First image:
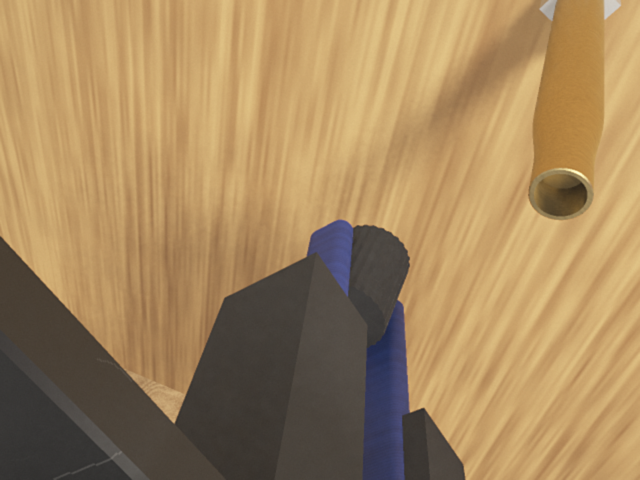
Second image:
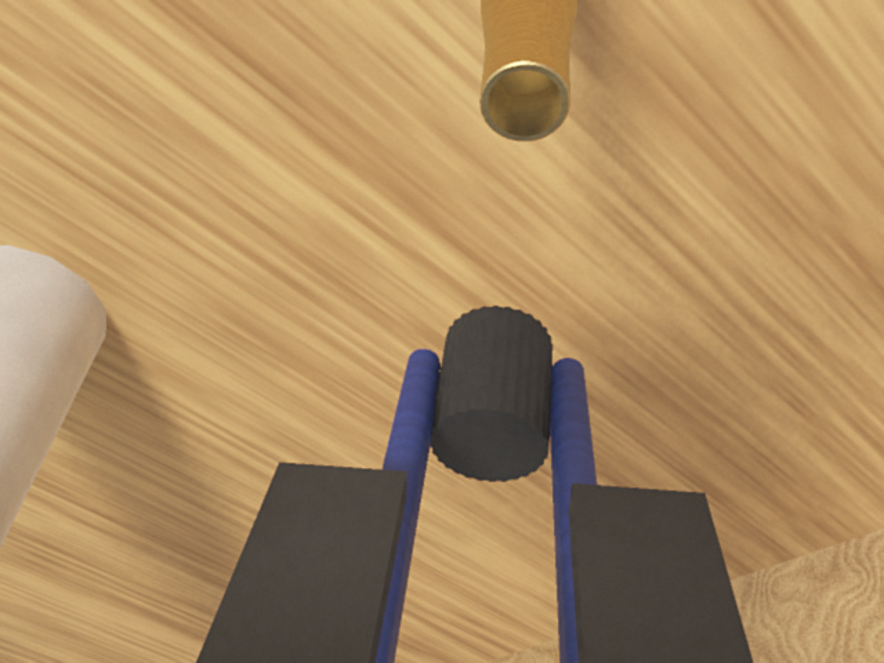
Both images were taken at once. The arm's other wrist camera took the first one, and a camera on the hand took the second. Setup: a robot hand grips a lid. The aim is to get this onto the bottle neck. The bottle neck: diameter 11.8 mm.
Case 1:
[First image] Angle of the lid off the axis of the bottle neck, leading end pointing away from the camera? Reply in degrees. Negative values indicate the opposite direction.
+2
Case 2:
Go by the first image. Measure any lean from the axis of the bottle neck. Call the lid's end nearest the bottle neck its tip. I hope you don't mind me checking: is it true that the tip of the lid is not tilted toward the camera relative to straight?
Yes
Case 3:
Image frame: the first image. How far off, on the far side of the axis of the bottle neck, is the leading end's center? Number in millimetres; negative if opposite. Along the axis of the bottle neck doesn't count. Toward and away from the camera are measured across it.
+25.2
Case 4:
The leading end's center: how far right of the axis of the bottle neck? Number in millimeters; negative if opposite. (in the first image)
-32.7
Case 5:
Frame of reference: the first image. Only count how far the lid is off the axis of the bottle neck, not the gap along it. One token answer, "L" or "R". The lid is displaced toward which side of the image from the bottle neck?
L
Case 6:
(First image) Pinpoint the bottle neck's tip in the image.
(560, 195)
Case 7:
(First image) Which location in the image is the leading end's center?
(372, 257)
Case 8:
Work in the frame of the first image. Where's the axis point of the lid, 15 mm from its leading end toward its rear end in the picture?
(352, 299)
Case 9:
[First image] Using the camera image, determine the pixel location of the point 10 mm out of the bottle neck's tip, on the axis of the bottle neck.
(557, 225)
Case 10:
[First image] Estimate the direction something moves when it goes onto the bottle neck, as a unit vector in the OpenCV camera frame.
[0.34, -0.58, 0.74]
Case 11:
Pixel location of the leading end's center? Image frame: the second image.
(498, 344)
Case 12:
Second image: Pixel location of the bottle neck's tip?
(524, 104)
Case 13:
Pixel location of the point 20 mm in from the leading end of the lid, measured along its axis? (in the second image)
(488, 443)
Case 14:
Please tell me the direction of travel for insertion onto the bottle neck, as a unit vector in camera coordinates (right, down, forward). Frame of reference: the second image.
[0.09, -0.72, 0.69]
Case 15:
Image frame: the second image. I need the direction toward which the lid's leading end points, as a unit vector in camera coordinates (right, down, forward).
[0.12, -0.71, 0.70]
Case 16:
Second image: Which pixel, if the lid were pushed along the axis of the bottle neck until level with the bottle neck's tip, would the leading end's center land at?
(500, 325)
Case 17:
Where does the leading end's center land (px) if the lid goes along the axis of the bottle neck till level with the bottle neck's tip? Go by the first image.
(377, 245)
